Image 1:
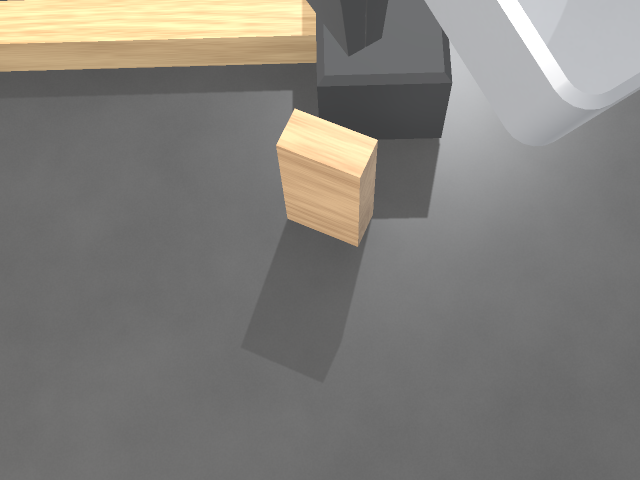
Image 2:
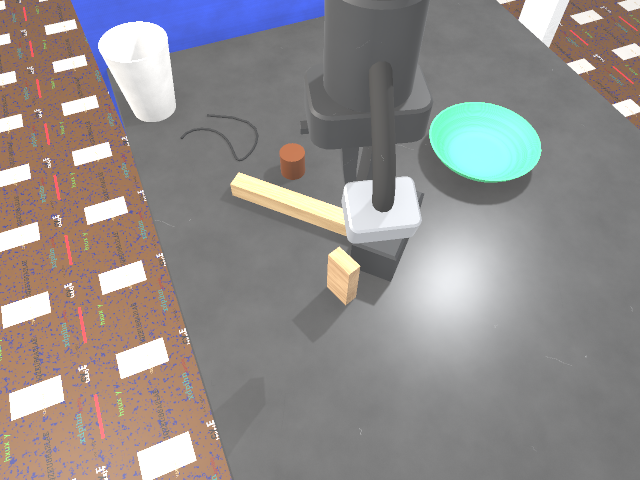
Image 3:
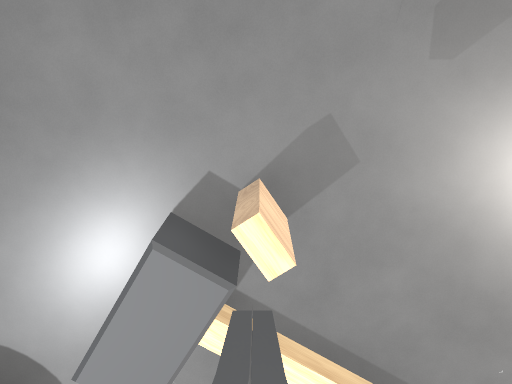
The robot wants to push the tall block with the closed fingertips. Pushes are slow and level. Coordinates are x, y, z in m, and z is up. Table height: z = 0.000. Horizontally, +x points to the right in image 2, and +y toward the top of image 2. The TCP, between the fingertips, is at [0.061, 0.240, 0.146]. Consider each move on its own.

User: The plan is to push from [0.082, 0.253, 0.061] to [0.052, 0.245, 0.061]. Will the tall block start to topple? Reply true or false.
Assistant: true

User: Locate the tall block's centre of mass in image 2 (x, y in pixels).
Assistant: [342, 276]

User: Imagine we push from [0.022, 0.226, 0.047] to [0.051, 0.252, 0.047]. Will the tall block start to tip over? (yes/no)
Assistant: yes

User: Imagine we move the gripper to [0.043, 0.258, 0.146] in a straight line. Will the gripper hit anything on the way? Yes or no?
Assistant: No

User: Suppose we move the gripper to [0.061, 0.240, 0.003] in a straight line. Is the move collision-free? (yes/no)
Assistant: no
